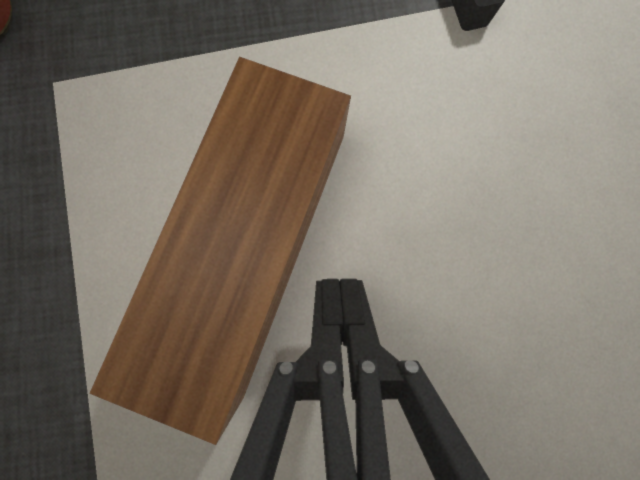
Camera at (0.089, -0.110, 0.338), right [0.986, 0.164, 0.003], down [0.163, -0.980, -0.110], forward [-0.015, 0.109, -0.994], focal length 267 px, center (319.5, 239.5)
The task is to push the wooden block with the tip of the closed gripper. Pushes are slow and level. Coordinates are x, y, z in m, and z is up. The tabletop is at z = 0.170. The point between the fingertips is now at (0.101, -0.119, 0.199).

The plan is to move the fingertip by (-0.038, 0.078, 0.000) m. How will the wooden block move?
It slides, and turns counterclockwise by about 20° (seen from above).
